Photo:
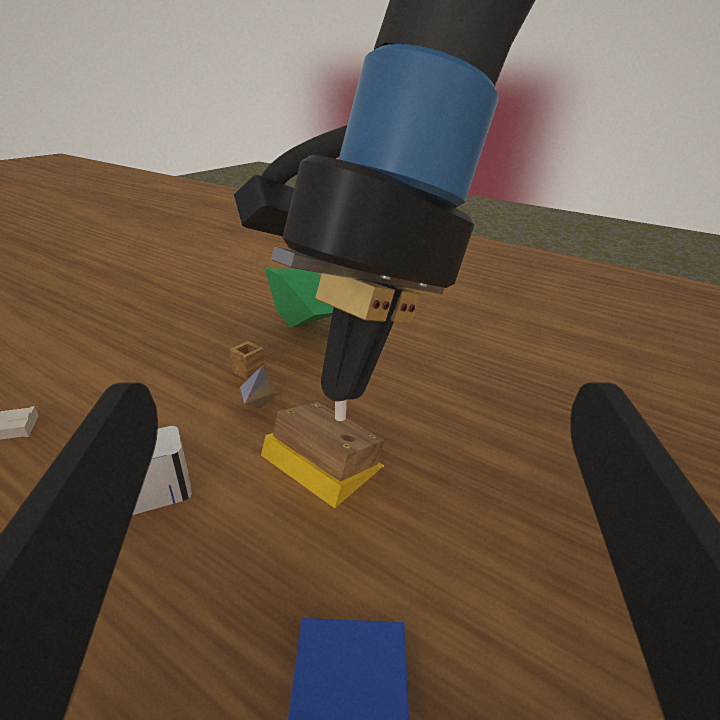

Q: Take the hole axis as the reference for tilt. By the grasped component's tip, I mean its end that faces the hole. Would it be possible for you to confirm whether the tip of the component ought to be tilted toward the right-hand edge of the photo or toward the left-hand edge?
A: It ought to be tilted toward the left-hand edge.
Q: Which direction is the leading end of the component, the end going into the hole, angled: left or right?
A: right
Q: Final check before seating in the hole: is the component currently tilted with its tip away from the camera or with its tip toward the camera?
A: It is tilted with its tip 10° away from the camera.
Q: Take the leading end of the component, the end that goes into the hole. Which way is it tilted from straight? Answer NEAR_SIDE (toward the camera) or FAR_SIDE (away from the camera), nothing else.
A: FAR_SIDE
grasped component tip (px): [340, 417]
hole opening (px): [348, 437]
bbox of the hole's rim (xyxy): [341, 434, 355, 441]
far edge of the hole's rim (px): [348, 434]
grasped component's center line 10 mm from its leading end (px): [340, 402]
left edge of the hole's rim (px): [341, 435]
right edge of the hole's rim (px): [355, 439]
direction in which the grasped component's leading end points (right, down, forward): [-0.05, 0.90, 0.44]
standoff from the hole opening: 11.0 mm
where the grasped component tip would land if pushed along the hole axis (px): [336, 434]
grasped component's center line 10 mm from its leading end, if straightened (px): [344, 402]
